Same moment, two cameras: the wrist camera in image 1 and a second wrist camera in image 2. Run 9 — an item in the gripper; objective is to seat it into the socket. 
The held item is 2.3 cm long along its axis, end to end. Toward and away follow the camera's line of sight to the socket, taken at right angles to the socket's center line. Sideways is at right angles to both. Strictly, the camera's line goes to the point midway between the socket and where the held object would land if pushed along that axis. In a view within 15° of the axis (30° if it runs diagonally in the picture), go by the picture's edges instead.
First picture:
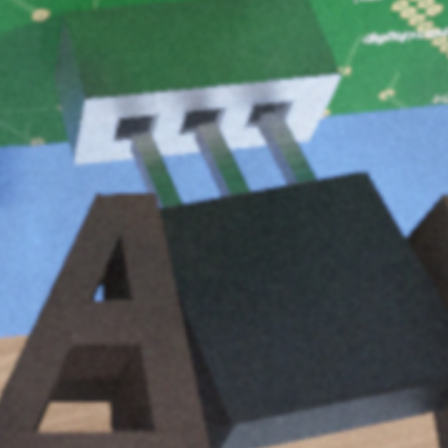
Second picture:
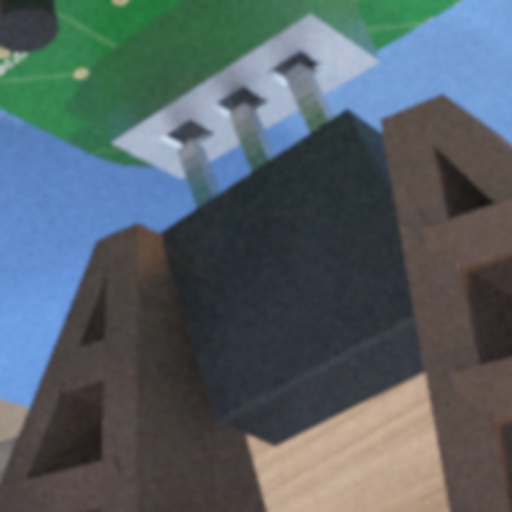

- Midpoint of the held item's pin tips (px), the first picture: (205, 130)
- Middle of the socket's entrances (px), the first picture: (202, 121)
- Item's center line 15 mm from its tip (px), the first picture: (289, 304)
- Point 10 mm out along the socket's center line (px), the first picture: (239, 236)
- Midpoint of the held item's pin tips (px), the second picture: (242, 112)
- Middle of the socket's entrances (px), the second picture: (239, 104)
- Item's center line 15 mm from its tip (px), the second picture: (308, 274)
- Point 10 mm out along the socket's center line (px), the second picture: (272, 214)
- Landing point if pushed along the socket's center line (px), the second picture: (239, 104)
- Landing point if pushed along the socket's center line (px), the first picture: (202, 121)
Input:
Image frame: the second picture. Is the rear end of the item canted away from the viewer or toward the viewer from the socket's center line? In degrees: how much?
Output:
Toward, 5°
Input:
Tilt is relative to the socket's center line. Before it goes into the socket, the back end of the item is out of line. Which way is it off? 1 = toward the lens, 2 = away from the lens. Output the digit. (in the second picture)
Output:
1
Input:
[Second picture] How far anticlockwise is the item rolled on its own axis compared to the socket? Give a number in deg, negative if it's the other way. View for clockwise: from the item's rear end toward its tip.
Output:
-2
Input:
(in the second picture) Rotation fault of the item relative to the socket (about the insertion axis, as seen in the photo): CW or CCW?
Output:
CW
